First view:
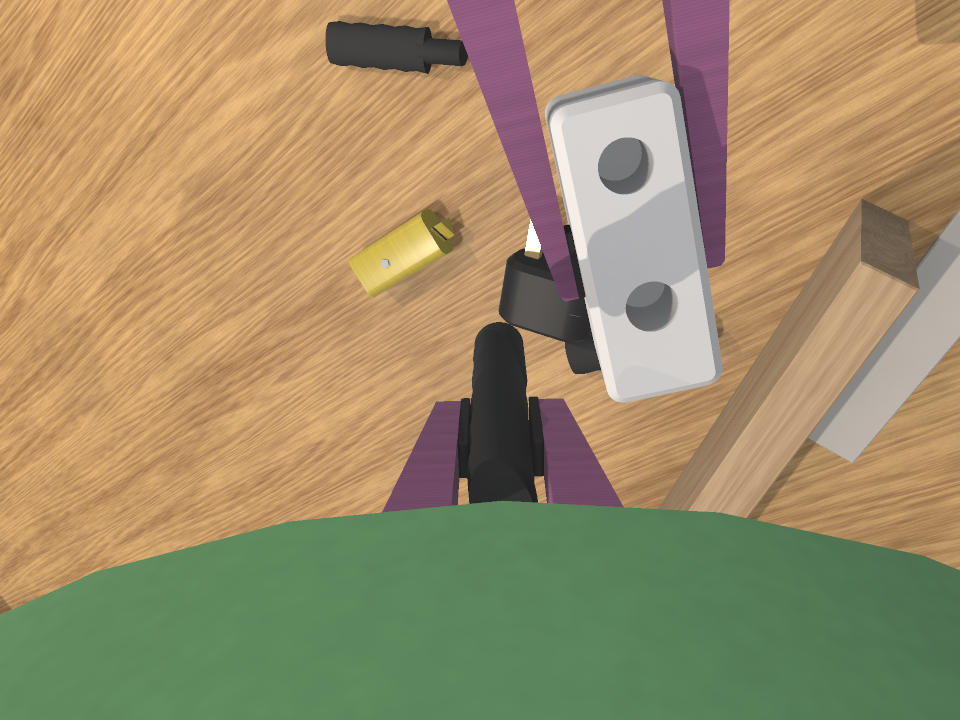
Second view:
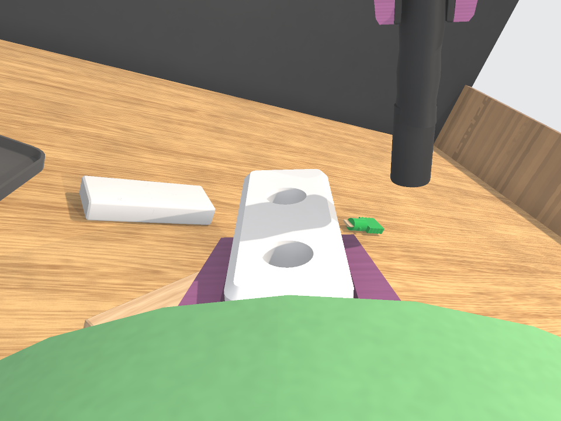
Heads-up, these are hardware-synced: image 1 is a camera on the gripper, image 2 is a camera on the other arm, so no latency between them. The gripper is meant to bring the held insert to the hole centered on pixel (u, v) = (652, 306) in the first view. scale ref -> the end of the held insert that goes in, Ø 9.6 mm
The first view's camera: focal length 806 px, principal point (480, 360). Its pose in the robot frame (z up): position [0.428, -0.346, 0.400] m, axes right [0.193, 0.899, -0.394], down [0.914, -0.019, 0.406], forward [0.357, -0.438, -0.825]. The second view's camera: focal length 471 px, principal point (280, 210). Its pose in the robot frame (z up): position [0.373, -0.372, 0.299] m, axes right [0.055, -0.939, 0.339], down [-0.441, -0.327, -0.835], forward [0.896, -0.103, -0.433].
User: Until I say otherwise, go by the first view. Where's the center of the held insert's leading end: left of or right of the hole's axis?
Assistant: left

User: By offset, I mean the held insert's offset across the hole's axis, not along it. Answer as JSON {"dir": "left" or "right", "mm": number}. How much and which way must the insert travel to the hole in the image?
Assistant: {"dir": "right", "mm": 31.0}

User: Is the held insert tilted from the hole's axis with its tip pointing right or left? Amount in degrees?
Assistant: left, 1°

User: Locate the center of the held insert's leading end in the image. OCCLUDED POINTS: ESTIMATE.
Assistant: (498, 344)

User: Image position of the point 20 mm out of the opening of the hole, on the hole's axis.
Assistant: (670, 342)

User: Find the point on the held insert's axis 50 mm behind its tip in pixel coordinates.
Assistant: (502, 469)

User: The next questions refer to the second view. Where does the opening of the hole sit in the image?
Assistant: (286, 195)

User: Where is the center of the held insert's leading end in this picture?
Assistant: (410, 180)

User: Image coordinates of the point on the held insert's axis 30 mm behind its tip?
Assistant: (419, 54)

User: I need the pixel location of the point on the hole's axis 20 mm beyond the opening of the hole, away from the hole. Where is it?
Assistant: (284, 118)

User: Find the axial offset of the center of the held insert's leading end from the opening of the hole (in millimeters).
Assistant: 3.7 mm

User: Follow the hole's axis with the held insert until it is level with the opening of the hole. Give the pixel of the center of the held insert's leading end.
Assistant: (408, 193)

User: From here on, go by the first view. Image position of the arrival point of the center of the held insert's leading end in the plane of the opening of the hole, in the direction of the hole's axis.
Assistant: (499, 337)

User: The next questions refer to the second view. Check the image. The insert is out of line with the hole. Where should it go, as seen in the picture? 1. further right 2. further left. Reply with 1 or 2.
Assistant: 2

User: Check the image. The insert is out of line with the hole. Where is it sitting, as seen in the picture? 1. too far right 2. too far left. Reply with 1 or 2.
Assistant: 1
